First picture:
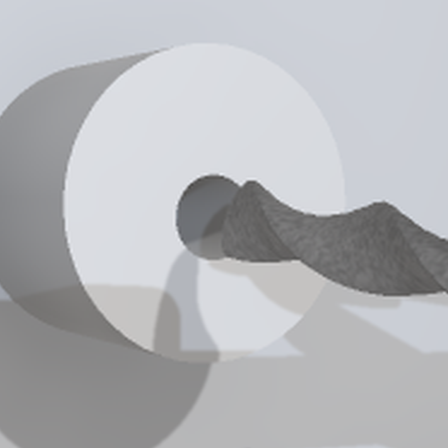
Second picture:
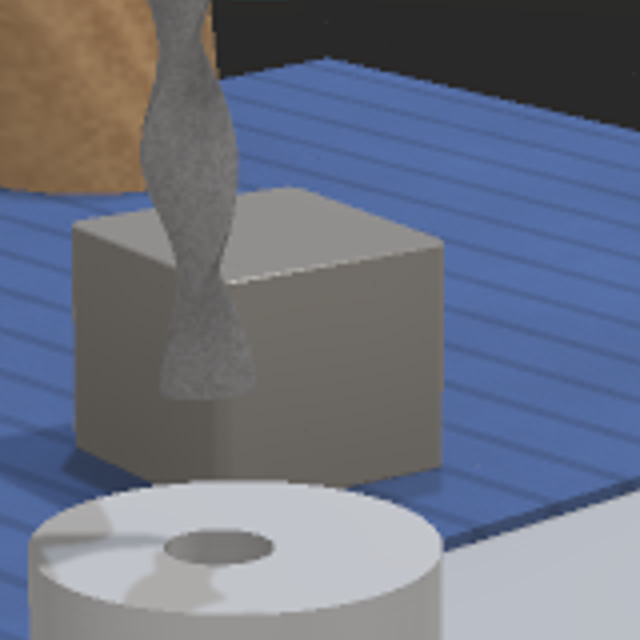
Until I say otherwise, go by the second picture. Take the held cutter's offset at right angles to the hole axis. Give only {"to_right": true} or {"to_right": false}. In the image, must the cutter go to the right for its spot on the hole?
{"to_right": true}

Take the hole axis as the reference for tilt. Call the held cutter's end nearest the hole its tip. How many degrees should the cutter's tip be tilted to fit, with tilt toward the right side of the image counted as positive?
-4°

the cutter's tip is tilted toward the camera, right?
no

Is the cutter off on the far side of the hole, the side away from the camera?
Yes
